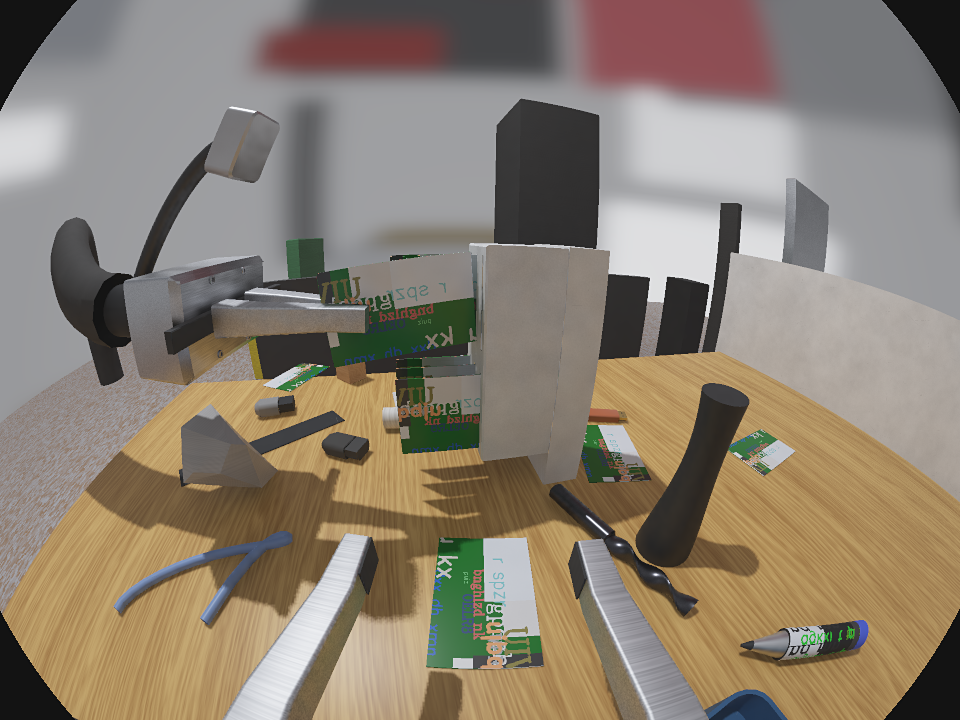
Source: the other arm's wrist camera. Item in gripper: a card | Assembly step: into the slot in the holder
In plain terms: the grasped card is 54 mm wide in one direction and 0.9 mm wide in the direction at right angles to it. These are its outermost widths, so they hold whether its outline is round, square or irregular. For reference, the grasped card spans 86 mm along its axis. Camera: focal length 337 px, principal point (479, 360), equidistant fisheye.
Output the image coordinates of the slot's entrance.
(481, 304)
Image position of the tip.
(473, 297)
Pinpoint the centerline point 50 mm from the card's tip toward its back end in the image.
(388, 310)
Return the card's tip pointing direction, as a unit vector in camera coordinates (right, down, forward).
[0.94, -0.19, 0.29]
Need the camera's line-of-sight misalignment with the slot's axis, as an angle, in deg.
77.9°
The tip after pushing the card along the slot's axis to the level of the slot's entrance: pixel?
(479, 297)
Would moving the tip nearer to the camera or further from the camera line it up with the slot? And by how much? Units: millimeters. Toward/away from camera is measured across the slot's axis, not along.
Hard to tell from this view: somewhere between 8.0 mm nearer and 4.0 mm further. I'd look again from closer, or from another side.
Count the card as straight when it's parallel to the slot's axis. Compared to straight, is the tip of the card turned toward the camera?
No
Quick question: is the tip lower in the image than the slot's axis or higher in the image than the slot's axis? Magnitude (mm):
higher, 3.9 mm
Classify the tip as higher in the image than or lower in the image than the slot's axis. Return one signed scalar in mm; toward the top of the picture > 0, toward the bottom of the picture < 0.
3.9
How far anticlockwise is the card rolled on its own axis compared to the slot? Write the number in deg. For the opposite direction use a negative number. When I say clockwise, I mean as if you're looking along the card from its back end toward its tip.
-1.2
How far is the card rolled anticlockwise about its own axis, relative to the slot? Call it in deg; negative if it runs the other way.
-1.2
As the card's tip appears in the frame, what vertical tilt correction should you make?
Tip tilted down
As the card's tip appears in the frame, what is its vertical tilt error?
Tip tilted up
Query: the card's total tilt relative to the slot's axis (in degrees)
9.5°
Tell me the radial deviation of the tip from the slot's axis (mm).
7.4 mm
